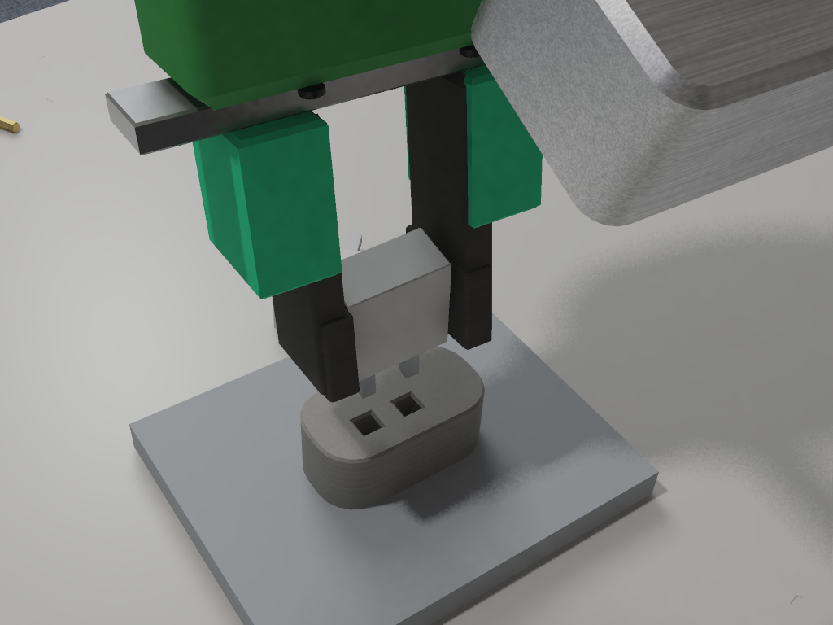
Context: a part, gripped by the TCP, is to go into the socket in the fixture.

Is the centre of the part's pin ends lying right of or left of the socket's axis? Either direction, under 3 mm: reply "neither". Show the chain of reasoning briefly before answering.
Tip at [387, 380], socket at [387, 413]
Gap along the axis ≈ 11.0 mm
Pushed straight in, it lands at [386, 411]
Its miss has a component of 1.4 px left
Scale that way ≈ 4.0 px/mm
Offset = 1.4 / 4.0 = 0.4 mm
Final answer: neither
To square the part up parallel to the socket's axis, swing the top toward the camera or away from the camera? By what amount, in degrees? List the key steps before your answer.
If it were straight, the part would be seen about 44° from end-on
It's seen about 37° from end-on
Its top leans 44 - 37 = 7° toward the camera, so its tip points away from the camera
Final answer: away, 7 deg
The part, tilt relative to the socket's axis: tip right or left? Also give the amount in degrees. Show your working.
Tip at [387, 380]
30 mm back along its center line: [386, 299]
If it were straight, that would be at [390, 287]
The difference has a component of 4.0 px left
At about 4.5 px/mm, that's 4.0 / 4.5 = 0.9 mm
Its top leans asin(0.9 / 30) = 2° that way, so its tip points right
Final answer: right, 2 deg
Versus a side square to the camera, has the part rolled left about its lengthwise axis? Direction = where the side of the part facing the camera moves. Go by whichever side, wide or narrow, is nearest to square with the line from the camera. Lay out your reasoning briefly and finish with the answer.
Across its tip, its midline runs from [359, 393] to [415, 368]
Square to the camera, that would run from [355, 381] to [419, 380]
So it's rolled about 28° right
Final answer: no
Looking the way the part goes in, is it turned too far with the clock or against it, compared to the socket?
With it
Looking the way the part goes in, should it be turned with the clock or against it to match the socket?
Against it
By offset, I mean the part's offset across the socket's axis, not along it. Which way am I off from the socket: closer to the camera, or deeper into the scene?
Deeper into the scene.
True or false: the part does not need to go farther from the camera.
True
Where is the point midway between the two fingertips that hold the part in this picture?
[386, 342]
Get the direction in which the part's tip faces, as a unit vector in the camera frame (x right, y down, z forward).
[-0.01, 0.65, 0.76]
